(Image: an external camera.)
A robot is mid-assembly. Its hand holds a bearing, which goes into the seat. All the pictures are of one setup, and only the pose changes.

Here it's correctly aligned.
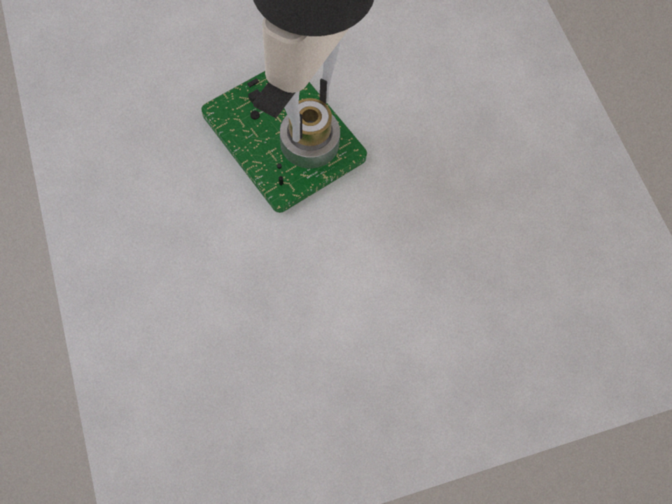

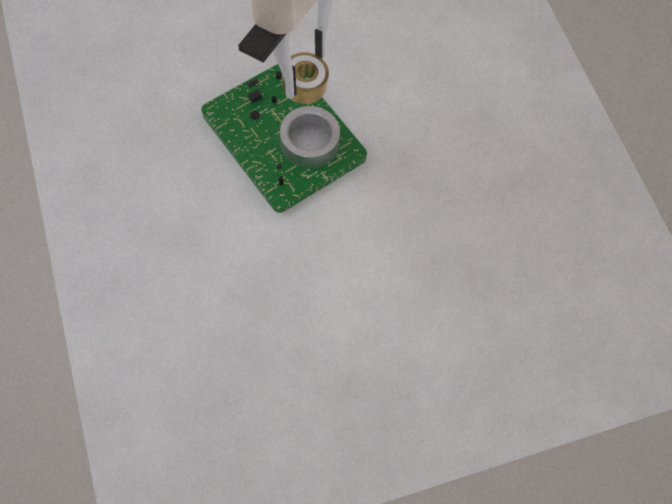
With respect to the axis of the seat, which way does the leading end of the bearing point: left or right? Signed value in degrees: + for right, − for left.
-4
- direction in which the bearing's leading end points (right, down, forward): [-0.11, 0.37, 0.92]

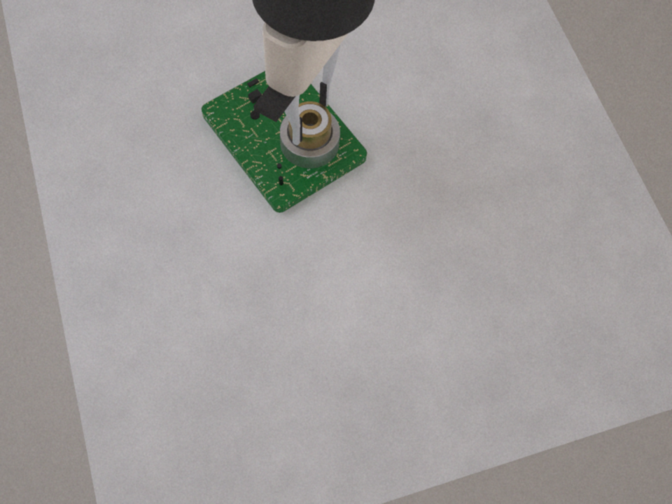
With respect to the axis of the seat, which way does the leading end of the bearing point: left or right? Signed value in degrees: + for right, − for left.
0
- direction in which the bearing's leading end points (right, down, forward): [-0.04, 0.41, 0.91]

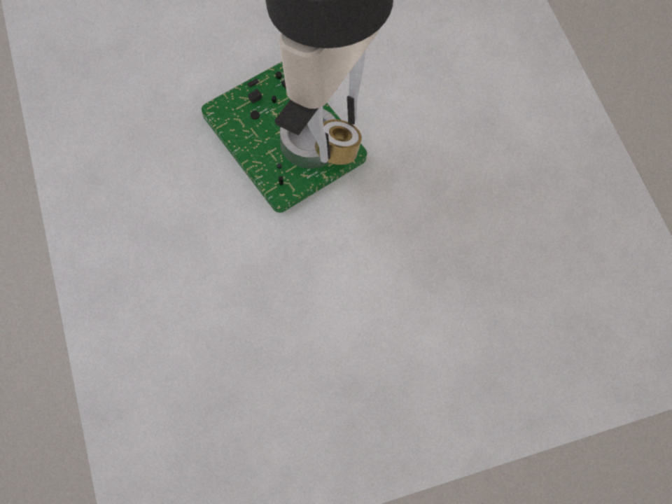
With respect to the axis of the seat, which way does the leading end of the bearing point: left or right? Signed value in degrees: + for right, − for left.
-10
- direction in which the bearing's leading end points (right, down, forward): [-0.22, 0.65, 0.72]

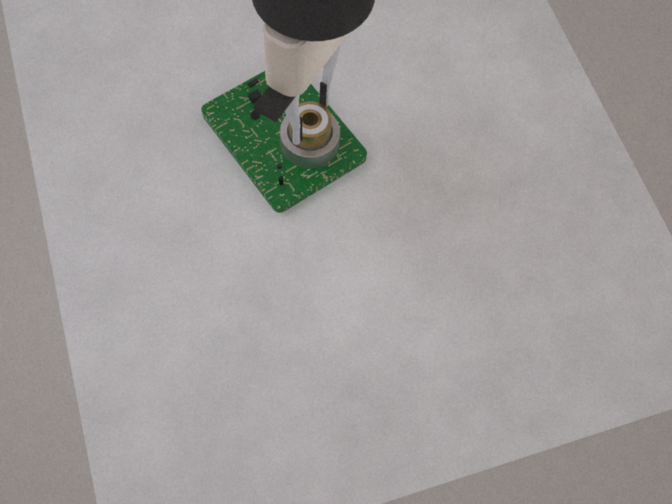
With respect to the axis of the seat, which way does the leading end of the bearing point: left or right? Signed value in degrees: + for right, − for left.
0
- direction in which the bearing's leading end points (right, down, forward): [-0.04, 0.42, 0.91]

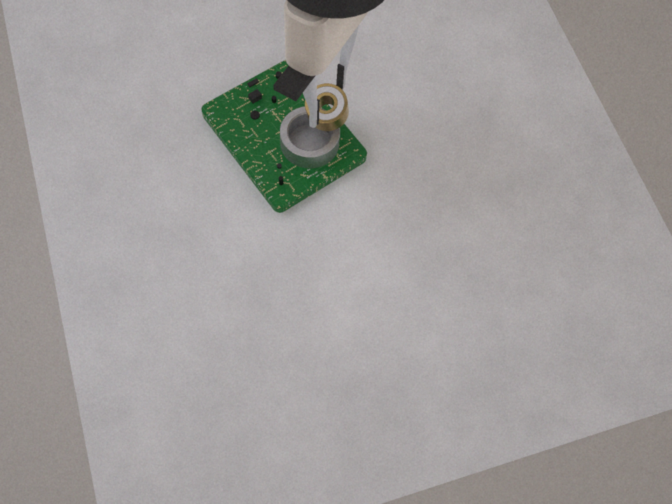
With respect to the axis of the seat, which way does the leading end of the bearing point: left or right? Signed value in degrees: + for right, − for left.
6
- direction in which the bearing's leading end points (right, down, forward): [0.08, 0.23, 0.97]

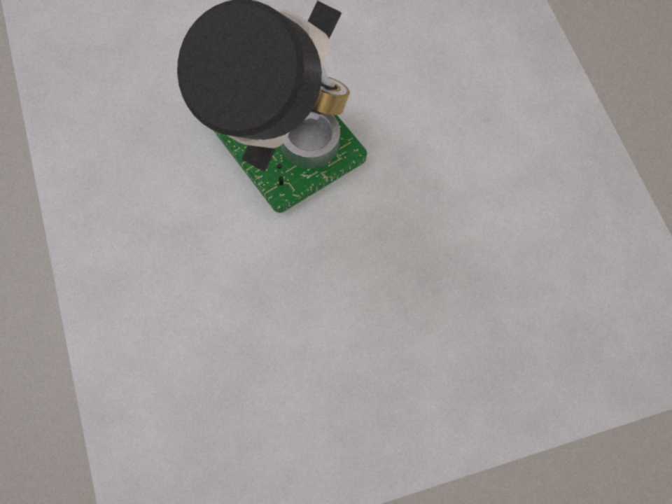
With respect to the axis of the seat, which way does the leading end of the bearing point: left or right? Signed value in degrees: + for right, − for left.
-16
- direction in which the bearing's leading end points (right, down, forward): [-0.32, 0.78, 0.54]

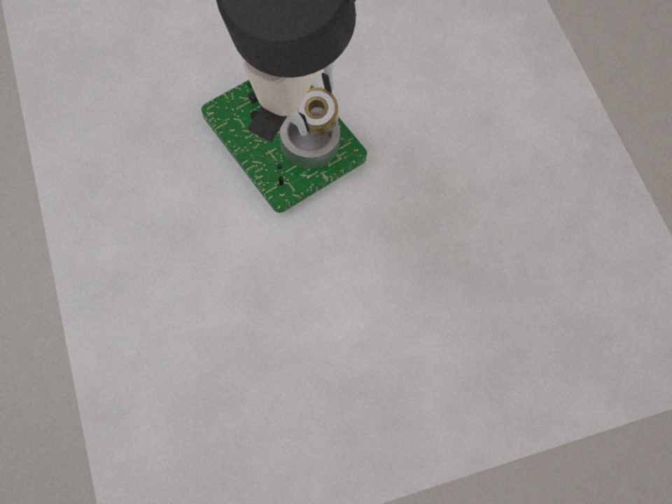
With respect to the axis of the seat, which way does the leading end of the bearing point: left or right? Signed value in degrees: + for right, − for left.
3
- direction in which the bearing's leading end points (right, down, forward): [0.03, 0.17, 0.99]
